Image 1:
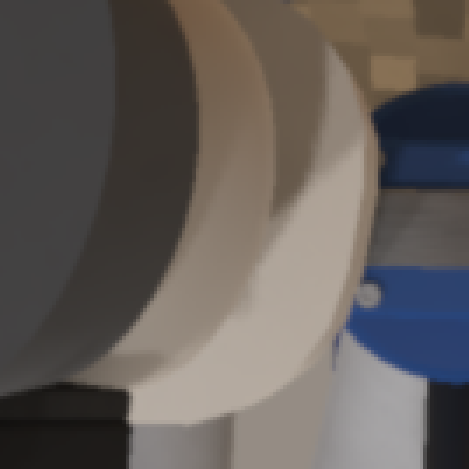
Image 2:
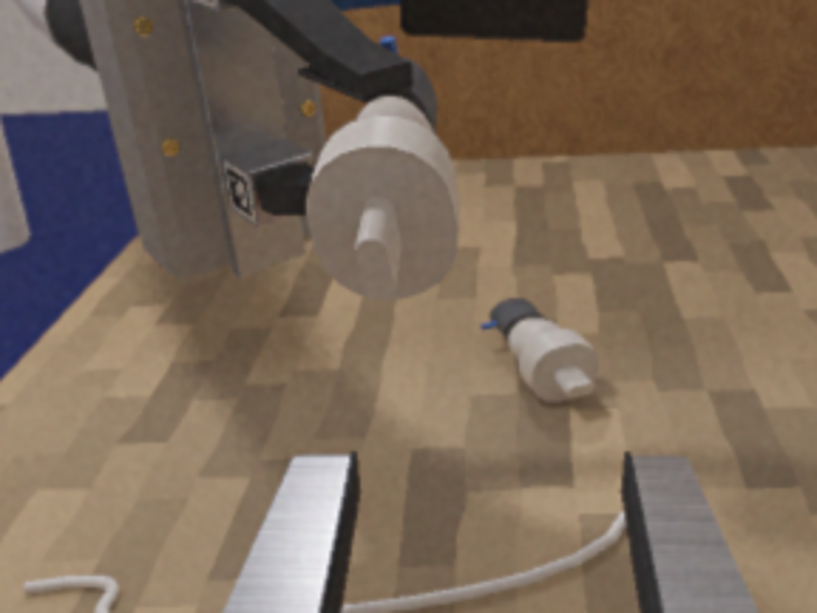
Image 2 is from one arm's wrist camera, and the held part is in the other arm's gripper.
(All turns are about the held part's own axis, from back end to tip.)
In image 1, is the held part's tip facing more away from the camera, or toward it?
Away
